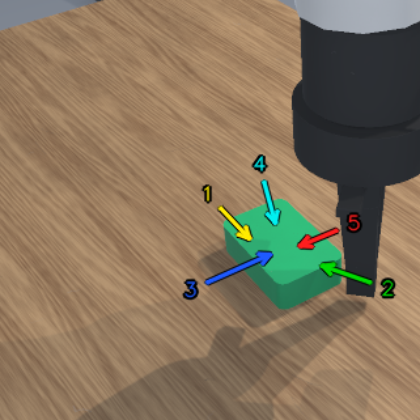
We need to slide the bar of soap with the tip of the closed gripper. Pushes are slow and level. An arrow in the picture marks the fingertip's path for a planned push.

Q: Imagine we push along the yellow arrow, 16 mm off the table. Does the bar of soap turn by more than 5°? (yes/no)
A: yes
